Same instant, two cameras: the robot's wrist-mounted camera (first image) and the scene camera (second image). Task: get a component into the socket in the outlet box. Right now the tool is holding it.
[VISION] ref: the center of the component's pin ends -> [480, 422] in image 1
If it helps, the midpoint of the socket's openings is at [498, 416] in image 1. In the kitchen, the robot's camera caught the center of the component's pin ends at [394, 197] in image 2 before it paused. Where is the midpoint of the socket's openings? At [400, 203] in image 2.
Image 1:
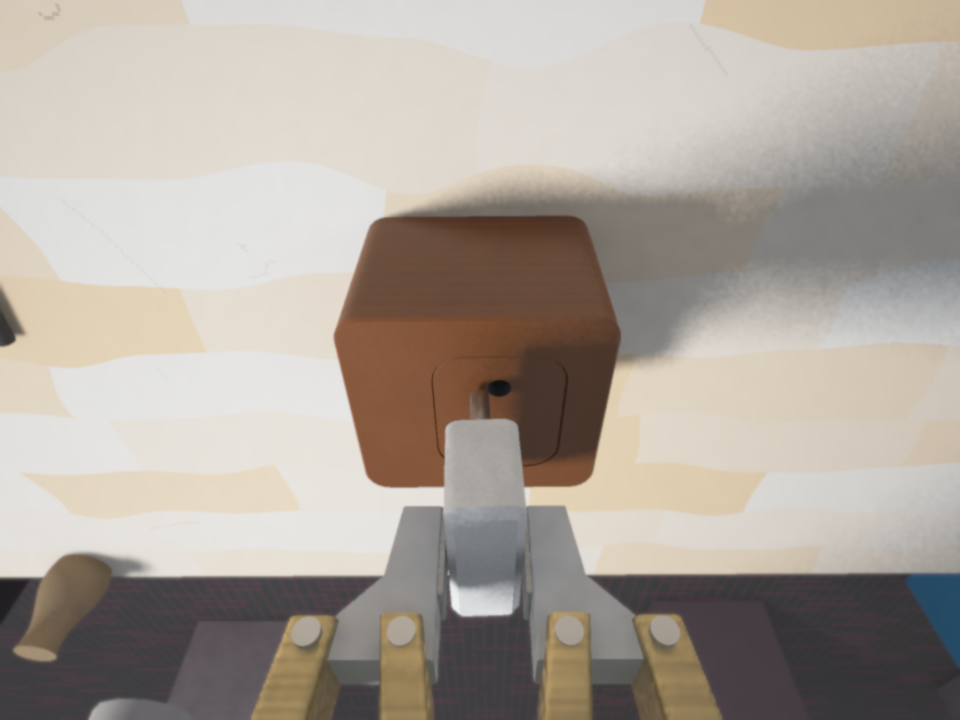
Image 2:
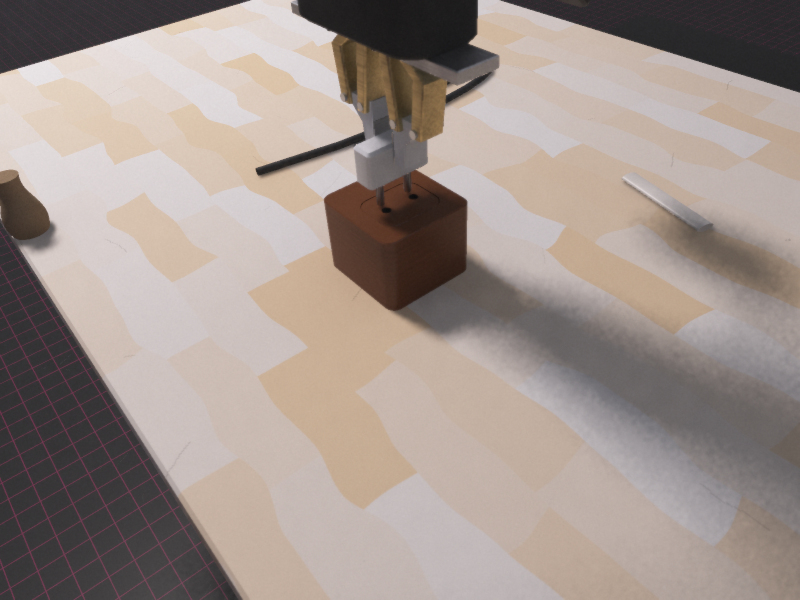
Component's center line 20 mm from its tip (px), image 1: [482, 493]
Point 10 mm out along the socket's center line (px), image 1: [500, 448]
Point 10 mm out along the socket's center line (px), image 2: [399, 187]
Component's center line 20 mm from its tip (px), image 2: [392, 166]
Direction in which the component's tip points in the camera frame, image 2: [0.05, 0.73, 0.68]
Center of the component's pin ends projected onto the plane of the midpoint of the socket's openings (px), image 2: [394, 200]
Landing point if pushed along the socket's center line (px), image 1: [480, 417]
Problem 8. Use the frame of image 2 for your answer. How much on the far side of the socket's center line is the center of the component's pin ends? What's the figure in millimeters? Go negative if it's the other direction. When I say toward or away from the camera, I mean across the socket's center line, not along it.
+3.6
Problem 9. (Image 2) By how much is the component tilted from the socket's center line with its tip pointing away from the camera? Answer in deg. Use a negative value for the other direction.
+1.8
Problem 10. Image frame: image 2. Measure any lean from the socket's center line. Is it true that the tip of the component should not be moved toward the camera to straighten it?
No
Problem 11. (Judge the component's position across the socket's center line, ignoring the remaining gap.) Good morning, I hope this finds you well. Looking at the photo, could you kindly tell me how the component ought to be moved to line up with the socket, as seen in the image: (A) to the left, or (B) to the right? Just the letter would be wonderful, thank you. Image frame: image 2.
B
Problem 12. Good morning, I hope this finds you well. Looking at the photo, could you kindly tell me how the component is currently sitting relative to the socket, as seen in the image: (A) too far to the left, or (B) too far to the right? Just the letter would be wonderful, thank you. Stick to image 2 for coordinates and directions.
A
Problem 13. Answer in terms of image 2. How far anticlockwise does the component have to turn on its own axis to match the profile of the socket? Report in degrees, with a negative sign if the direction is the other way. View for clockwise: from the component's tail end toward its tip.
0.0
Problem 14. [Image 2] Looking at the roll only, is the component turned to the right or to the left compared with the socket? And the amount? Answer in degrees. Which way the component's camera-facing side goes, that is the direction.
0.0°
